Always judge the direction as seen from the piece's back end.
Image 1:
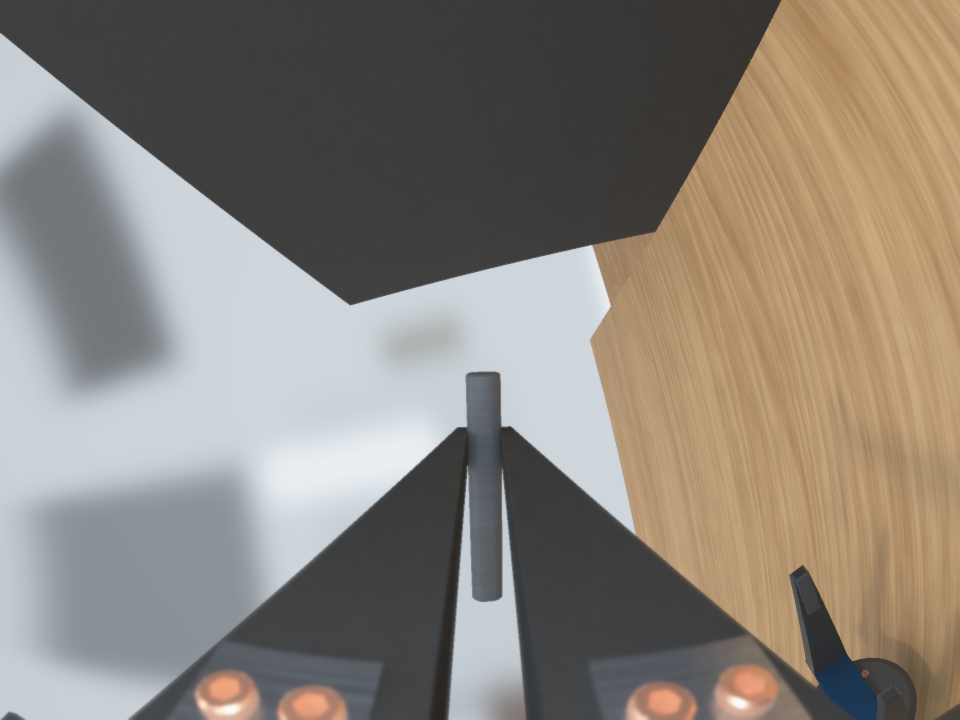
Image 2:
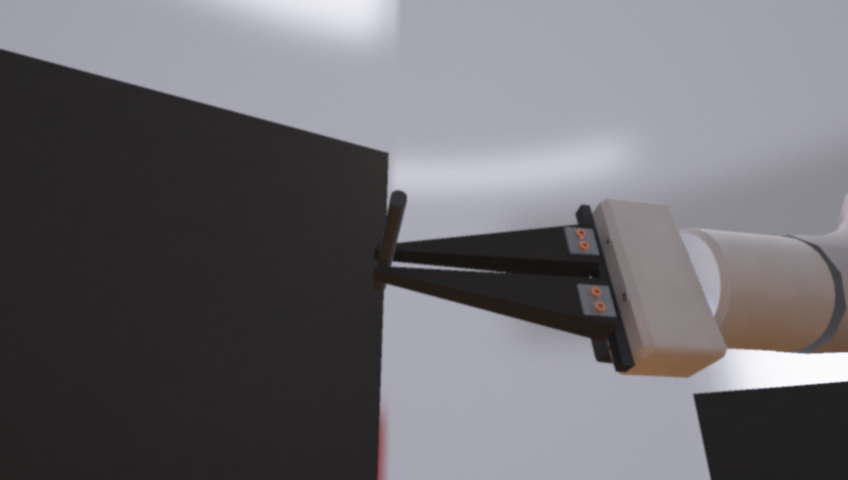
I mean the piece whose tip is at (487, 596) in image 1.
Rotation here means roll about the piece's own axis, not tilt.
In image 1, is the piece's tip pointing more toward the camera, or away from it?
Away
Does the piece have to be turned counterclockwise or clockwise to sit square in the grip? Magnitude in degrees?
Clockwise, 5.4°
